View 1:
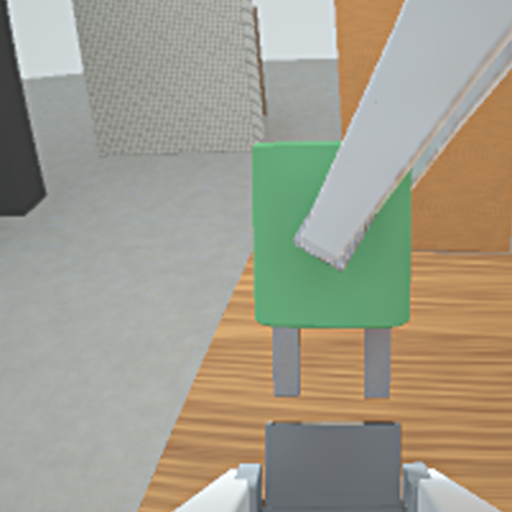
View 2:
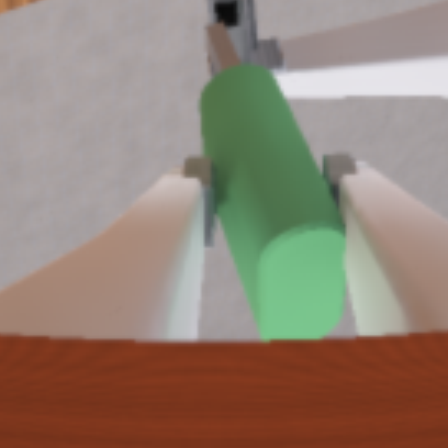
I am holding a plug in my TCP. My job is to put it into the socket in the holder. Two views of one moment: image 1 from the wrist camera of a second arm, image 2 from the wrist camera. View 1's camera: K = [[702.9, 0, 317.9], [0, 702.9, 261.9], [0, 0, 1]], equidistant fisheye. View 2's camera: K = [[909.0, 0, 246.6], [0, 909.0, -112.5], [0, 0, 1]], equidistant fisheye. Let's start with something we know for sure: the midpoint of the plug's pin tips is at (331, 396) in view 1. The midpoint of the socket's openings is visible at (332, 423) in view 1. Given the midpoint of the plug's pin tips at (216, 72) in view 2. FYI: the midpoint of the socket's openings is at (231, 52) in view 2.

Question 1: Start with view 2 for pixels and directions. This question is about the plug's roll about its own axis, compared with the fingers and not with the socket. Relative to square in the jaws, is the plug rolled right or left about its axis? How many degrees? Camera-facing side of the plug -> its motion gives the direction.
0°
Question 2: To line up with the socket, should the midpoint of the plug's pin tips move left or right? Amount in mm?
Right, 3.4 mm
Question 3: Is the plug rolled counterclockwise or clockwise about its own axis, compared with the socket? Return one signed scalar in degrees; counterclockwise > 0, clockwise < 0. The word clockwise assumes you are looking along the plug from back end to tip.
-4
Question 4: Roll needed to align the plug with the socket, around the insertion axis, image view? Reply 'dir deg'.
ccw 4
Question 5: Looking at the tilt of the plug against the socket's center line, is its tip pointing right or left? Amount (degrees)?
Left, 15°
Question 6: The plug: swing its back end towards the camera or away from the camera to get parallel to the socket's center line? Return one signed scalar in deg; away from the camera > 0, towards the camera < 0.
1
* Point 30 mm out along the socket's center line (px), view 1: (332, 299)
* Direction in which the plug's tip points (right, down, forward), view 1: [0.00, 0.99, 0.14]
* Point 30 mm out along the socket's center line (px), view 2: (231, 150)
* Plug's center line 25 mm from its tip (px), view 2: (247, 151)
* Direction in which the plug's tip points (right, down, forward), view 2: [-0.27, -0.47, 0.84]
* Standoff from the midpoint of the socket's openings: 6.3 mm
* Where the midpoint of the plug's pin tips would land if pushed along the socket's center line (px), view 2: (216, 54)
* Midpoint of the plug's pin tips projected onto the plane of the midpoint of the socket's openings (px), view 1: (331, 421)
